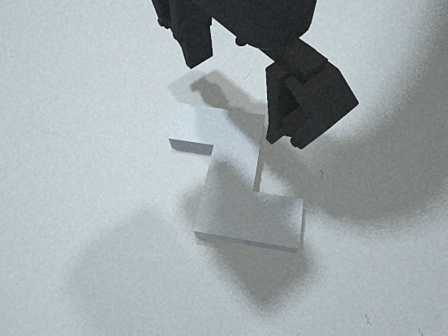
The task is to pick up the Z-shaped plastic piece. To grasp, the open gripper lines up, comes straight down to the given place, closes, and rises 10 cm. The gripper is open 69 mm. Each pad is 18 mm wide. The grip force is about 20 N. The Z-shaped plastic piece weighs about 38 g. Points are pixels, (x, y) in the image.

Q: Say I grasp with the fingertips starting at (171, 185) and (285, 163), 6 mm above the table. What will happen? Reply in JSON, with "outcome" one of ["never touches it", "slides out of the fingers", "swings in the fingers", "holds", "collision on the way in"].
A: {"outcome": "holds"}
